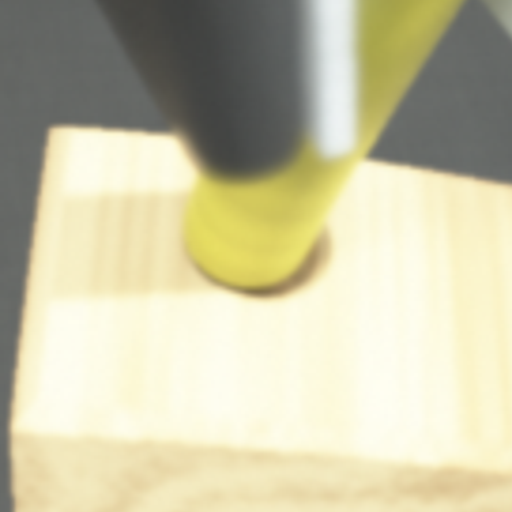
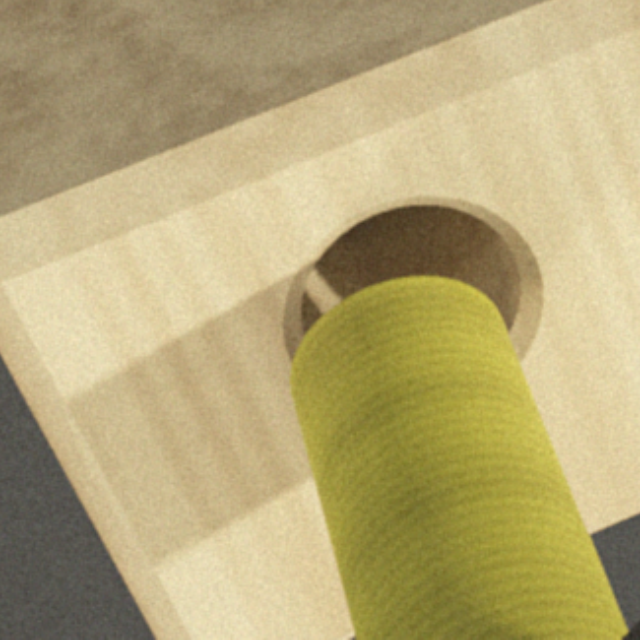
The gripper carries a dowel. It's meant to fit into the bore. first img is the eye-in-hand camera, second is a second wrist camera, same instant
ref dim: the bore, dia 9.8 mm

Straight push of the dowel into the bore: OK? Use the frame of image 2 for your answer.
No. Swing the dowel's tail end 2 degrees left and 11 degrees towards the camera, pivoting on its tip. Shift the dowel 1.2 mm right and 0.8 mm towards the camera. Then push it straight in.
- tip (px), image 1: (246, 227)
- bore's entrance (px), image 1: (258, 239)
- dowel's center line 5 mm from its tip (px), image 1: (259, 198)
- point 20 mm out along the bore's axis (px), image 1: (319, 60)
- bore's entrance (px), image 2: (415, 312)
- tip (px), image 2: (399, 362)
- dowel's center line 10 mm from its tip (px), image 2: (457, 537)
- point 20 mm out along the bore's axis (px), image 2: (505, 617)
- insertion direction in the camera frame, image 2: [-0.27, -0.36, 0.89]
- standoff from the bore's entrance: 2.1 mm
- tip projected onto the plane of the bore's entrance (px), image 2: (392, 335)
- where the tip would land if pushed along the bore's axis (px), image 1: (241, 243)
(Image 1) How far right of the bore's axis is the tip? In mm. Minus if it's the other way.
-1.1
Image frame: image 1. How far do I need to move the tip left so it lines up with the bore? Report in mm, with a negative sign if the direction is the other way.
-1.1
